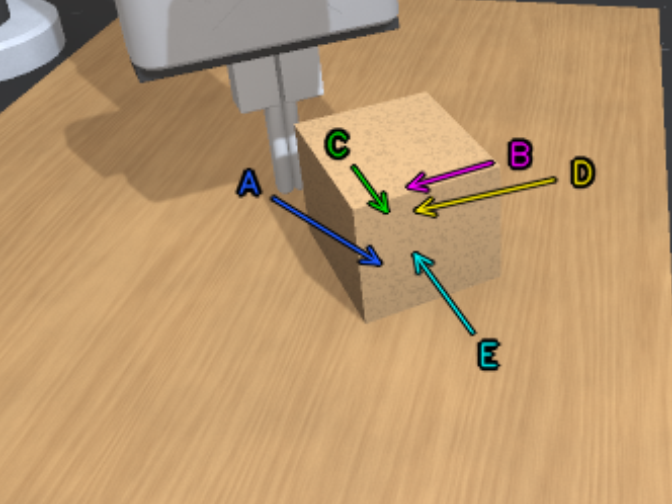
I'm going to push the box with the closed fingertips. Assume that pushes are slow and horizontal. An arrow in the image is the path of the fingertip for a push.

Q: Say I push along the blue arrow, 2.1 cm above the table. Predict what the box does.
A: It slides, and turns counterclockwise by about 15° (seen from above).
